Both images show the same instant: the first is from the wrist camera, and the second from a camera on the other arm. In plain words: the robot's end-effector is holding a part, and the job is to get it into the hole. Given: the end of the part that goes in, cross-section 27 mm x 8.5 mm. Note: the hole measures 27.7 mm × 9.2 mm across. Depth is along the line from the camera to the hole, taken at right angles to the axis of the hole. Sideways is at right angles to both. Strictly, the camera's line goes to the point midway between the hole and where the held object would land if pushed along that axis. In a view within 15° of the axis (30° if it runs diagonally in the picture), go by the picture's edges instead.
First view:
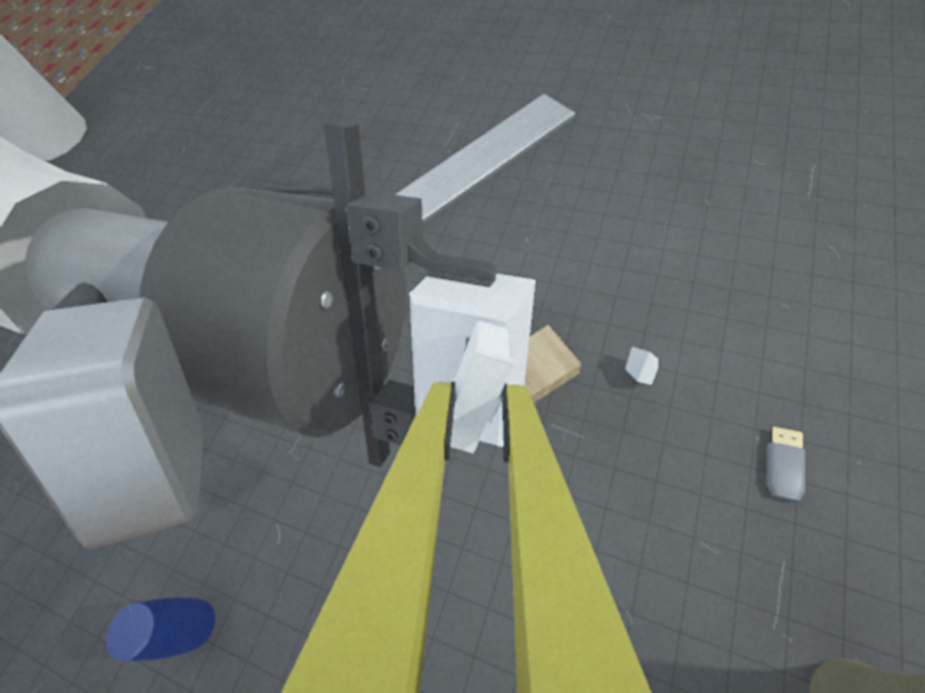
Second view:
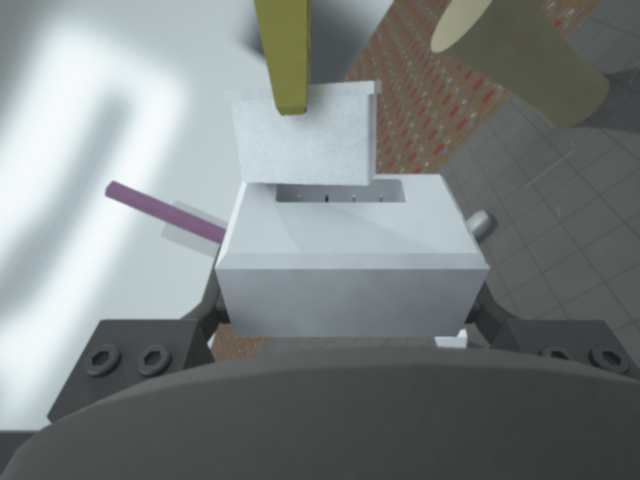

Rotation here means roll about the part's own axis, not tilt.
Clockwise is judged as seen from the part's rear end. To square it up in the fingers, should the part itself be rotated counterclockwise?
Yes

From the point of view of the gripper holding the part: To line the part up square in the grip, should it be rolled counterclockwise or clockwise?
Counterclockwise

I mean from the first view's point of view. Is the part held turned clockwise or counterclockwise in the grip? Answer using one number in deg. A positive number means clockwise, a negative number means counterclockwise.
17

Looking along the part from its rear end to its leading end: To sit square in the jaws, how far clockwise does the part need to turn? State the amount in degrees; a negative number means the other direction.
-17
